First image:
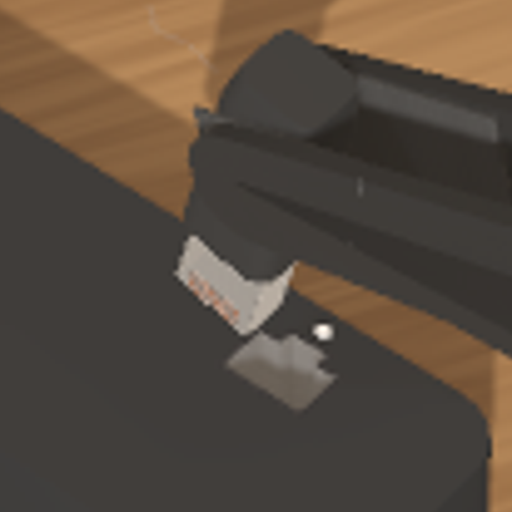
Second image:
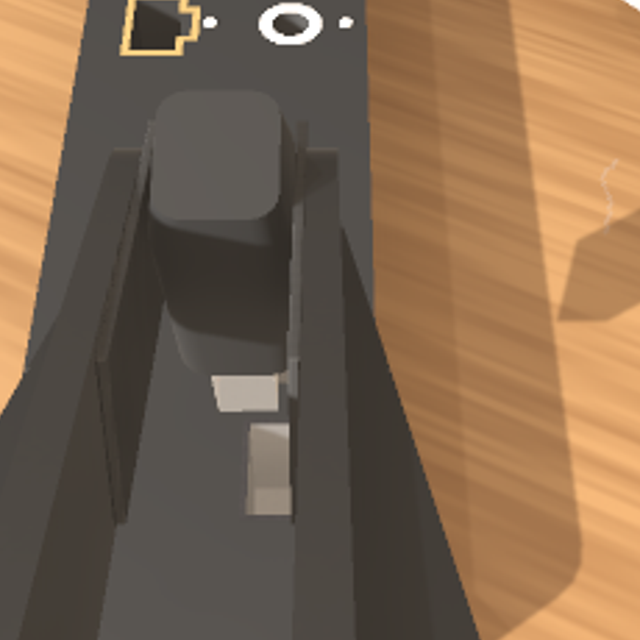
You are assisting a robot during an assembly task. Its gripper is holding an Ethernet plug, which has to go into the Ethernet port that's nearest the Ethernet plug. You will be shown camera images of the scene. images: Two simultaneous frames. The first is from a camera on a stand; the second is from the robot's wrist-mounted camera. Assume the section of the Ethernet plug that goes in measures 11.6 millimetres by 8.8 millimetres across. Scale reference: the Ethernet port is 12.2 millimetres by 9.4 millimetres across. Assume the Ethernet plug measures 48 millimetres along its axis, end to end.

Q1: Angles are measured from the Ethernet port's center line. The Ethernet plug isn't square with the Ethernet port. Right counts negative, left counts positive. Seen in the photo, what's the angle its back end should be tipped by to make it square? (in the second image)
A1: -2°

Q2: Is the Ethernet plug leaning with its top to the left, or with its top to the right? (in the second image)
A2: Top to the left

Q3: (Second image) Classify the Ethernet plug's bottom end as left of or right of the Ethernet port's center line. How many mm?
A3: 2.5 mm left

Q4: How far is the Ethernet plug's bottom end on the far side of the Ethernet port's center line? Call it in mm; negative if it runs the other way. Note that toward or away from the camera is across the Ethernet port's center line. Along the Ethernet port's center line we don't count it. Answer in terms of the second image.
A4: +5.9

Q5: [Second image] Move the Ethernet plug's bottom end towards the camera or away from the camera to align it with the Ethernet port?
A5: Towards

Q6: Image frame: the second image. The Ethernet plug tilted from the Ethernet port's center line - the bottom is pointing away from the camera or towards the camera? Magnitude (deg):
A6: 15 deg away

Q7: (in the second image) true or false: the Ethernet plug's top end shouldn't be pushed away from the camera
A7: false

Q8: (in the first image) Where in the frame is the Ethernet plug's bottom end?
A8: [227, 292]

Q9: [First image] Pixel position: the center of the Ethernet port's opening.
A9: [279, 371]

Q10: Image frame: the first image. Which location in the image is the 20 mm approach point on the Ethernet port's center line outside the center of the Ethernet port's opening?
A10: [277, 265]

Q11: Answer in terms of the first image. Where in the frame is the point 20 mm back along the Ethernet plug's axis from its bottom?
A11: [256, 207]

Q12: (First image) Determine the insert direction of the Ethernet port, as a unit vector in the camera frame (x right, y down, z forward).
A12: [0.09, 0.76, 0.64]

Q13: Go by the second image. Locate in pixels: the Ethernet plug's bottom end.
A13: [250, 362]

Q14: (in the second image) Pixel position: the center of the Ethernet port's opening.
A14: [278, 468]

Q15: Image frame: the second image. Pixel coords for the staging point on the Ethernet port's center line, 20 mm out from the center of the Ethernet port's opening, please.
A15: [273, 370]

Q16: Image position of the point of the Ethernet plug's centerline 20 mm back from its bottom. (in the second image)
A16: [238, 292]

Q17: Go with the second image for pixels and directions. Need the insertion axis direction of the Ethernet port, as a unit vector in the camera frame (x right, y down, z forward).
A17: [0.00, 0.65, 0.76]

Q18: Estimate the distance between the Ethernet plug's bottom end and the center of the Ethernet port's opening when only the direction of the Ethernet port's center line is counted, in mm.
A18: 13.4

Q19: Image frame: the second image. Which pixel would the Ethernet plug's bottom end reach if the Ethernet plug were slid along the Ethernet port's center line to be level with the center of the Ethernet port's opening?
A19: [254, 427]

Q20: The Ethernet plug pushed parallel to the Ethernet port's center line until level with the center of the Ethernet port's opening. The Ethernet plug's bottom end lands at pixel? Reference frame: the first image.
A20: [229, 363]
